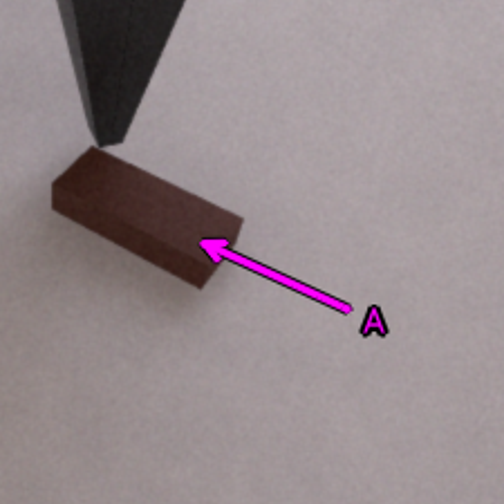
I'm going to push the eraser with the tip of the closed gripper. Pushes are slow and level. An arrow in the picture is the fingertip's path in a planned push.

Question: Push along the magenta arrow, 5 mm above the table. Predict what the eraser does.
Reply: It slides along with almost no turn.
